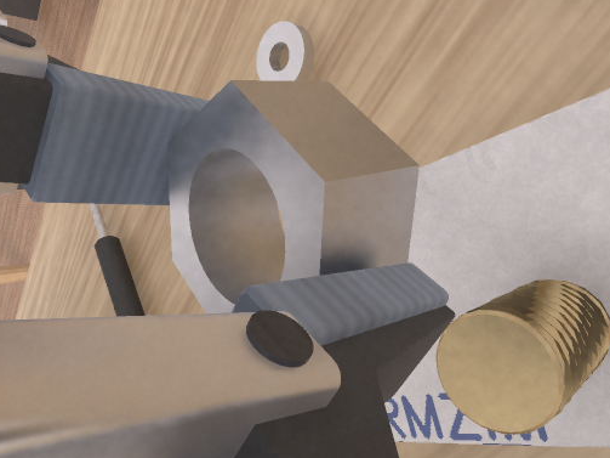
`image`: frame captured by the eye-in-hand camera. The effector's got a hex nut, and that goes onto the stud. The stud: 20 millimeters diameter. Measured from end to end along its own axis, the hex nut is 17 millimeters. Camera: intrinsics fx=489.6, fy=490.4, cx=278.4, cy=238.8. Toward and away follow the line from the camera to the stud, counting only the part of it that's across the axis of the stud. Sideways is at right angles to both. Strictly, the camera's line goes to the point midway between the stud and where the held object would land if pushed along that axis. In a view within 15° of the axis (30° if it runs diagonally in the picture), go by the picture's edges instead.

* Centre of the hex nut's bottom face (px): [322, 209]
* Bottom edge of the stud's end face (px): [515, 432]
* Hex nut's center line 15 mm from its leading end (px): [243, 227]
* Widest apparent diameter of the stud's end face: 132 px
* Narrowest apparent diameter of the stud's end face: 105 px
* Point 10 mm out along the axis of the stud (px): [465, 393]
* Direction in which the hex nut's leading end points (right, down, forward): [0.75, -0.20, 0.63]
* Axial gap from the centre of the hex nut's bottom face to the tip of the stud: 16.8 mm
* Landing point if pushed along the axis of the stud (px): [383, 204]
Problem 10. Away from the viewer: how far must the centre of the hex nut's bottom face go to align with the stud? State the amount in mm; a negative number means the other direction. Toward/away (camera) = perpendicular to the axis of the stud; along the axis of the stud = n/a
-7.8
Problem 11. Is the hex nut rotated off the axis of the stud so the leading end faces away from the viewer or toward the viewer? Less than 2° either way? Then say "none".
Toward
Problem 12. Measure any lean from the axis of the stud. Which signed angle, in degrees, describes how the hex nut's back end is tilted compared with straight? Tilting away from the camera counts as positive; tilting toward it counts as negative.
+7°
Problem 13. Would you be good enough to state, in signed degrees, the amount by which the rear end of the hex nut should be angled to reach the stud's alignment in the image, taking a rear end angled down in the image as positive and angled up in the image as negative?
-4°
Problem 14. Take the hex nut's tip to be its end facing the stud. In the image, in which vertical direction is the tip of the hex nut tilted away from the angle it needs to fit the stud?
Up
